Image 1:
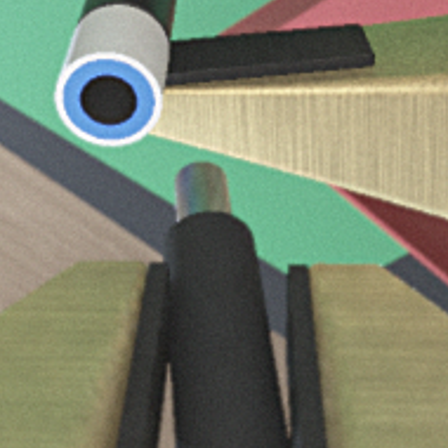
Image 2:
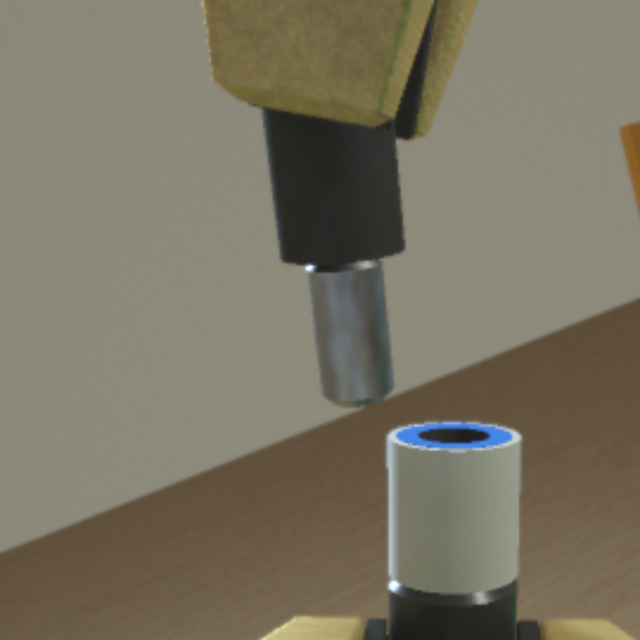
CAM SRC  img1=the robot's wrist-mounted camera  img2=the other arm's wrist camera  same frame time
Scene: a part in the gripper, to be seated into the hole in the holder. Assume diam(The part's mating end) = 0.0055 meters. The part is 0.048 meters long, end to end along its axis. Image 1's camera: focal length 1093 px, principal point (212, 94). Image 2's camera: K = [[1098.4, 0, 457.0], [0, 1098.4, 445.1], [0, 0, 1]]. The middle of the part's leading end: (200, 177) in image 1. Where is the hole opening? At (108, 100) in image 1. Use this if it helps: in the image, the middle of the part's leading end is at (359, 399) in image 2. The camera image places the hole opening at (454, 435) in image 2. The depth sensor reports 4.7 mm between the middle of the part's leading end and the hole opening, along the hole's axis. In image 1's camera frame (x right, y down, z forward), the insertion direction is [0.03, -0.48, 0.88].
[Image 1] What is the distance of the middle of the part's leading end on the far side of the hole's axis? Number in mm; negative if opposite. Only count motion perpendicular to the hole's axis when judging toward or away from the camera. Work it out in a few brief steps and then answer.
Image 1: tip at (200, 177), hole at (108, 100)
Image 2: tip at (359, 399), hole at (454, 435)
Let g be the gap along the axis, d the offset away from image 1's camera, and s the offset to the right in image 1
s ≈ 10.7 mm
In image 1 it looks 5.7 mm out along the axis: 0.5 g + 0.86 d - 0.08 s = 5.7
In image 2 it looks 2.6 mm out along the axis: 0.98 g + 0.05 d - 0.21 s = 2.6
Solving: g = 4.7 mm, d = 4.9 mm
Final answer: 4.9
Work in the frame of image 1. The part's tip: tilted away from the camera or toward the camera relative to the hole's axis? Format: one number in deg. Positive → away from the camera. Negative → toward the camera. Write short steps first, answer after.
Tip at (200, 177)
30 mm back along its center line: (227, 401)
If it were straight, that would be at (184, 382)
The difference has a component of 15.5 px away from the camera
At about 9.26 px/mm, that's 15.5 / 9.26 = 1.7 mm
Its back end leans asin(1.7 / 30) = 3° that way, so its tip points toward the camera
Final answer: -3
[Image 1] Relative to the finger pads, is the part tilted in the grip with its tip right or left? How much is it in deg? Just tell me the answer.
Left, 6 degrees
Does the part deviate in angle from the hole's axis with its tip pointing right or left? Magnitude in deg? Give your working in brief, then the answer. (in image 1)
Tip at (200, 177)
30 mm back along its center line: (227, 401)
If it were straight, that would be at (184, 382)
The difference has a component of 45.8 px right
At about 12.35 px/mm, that's 45.8 / 12.35 = 3.7 mm
Its back end leans asin(3.7 / 30) = 7° that way, so its tip points left
Final answer: Left, 7 degrees
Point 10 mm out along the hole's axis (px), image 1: (96, 150)
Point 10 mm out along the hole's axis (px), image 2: (455, 317)
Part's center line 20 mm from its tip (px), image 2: (329, 123)
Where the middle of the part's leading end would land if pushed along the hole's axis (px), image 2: (359, 461)
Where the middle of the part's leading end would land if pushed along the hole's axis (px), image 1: (201, 153)
